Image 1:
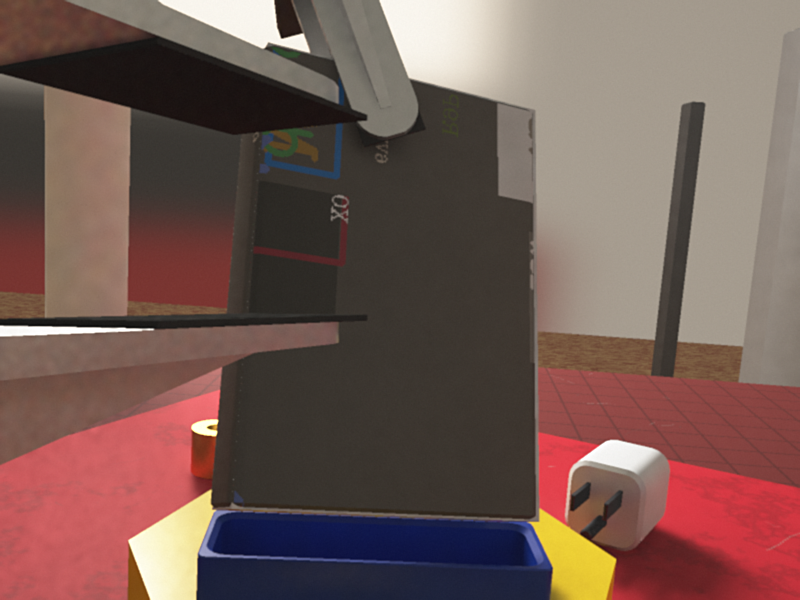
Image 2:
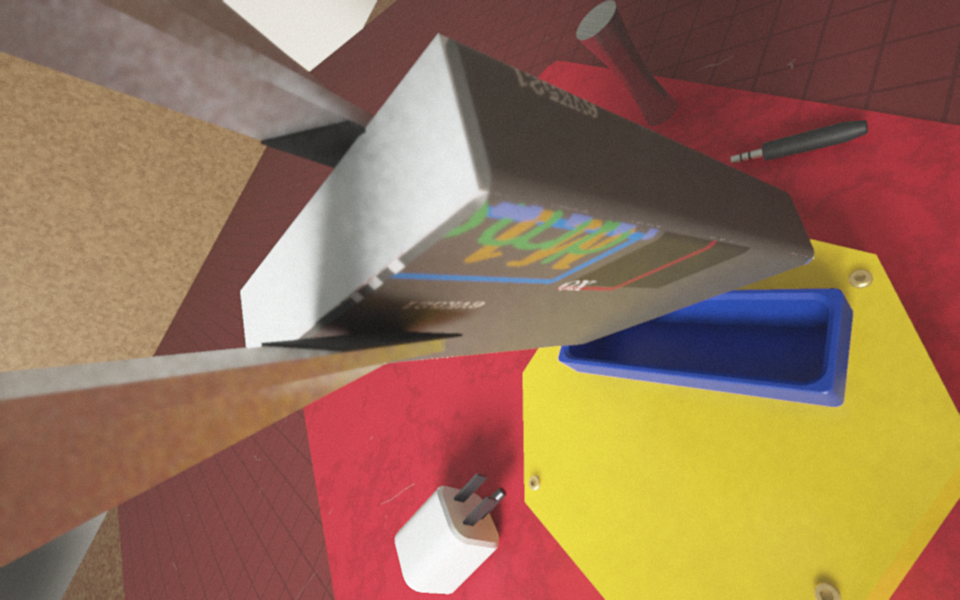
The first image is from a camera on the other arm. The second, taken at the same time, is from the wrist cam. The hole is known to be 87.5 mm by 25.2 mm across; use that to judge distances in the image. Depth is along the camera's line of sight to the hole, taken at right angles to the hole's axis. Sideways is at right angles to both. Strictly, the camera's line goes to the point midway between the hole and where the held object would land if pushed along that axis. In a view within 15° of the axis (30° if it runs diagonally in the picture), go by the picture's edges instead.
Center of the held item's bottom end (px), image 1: (379, 515)
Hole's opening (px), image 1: (376, 537)
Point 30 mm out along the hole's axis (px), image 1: (382, 433)
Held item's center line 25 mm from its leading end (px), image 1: (382, 419)
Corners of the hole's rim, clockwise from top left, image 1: (223, 513), (523, 525), (541, 564), (209, 551)
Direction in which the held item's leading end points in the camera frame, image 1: [-0.03, 0.97, -0.26]
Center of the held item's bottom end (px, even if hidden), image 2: (666, 279)
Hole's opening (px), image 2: (673, 331)
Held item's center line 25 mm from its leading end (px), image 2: (625, 277)
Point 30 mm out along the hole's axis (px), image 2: (629, 295)
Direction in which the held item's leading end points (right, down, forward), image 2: [0.75, 0.00, 0.66]
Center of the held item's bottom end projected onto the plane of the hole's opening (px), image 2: (681, 294)
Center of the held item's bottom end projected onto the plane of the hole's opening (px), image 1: (376, 560)
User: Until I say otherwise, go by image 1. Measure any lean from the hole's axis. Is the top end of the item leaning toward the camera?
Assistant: No
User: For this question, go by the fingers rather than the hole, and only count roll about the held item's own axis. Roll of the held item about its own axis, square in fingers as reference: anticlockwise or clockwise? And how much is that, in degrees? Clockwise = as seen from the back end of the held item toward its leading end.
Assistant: 20° anticlockwise
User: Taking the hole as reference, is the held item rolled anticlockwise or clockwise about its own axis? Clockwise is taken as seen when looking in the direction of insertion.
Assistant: Anticlockwise
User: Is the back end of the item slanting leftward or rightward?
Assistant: It slants leftward.
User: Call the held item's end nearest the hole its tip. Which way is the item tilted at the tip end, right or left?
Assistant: Right
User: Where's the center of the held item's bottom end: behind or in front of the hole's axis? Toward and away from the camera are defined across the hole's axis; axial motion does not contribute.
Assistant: In front
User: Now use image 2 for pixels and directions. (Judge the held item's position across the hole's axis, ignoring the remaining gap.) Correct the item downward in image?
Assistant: Yes
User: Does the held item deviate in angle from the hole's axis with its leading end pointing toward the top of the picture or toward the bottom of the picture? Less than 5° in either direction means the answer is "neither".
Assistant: Up
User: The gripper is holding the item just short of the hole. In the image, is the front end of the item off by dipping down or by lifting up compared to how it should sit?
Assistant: up
